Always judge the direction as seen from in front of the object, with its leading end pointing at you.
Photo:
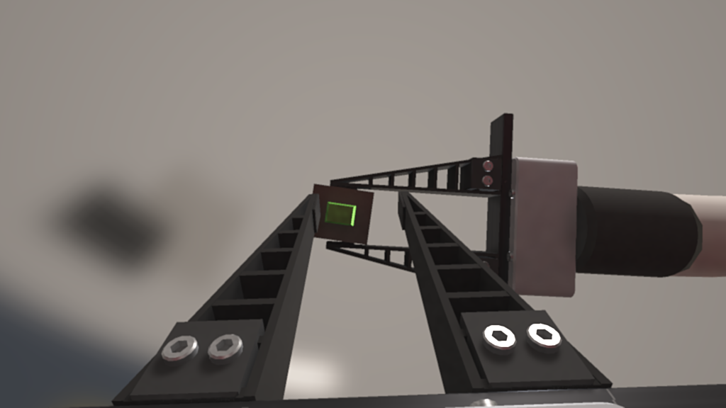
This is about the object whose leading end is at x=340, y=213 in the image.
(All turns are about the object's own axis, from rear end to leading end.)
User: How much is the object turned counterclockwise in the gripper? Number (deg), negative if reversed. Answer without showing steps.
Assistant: -5
